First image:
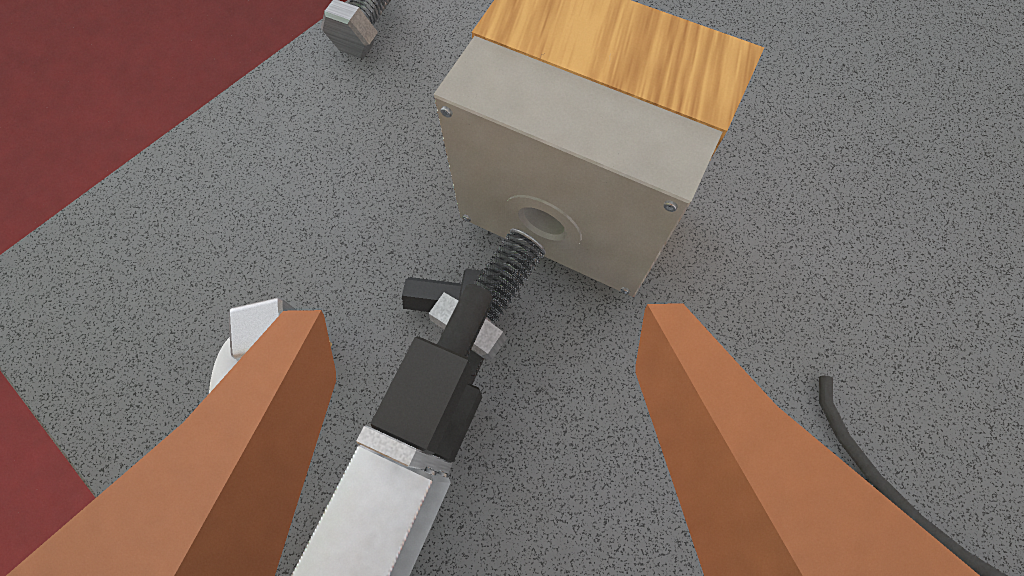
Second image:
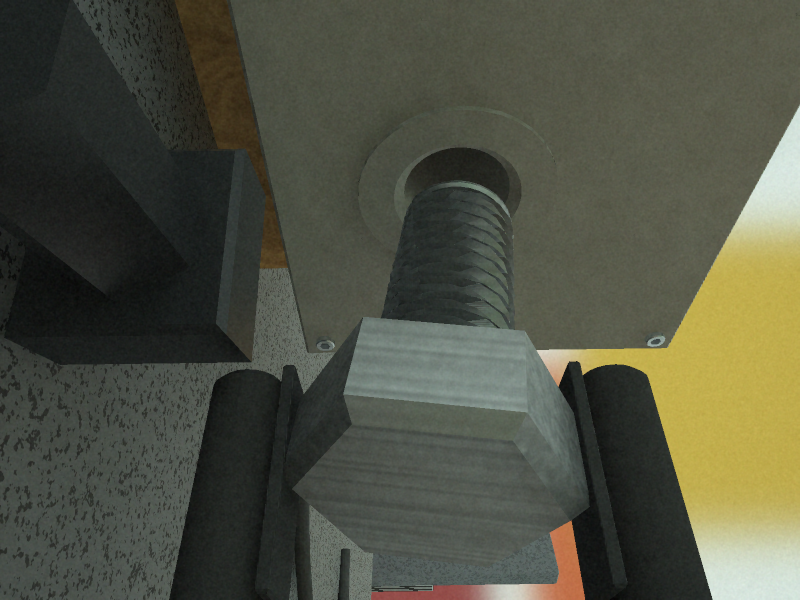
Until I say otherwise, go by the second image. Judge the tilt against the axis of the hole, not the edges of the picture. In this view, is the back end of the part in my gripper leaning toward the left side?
Yes
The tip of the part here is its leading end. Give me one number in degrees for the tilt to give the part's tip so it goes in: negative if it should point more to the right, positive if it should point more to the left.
+7°
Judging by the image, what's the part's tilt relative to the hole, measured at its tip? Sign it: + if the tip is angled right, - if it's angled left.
7°
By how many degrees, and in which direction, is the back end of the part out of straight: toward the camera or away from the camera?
8°, toward the camera
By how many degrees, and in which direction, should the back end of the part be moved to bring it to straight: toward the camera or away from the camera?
8°, away from the camera
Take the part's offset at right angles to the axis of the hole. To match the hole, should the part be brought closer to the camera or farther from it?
Farther
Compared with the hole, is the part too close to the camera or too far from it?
Too close
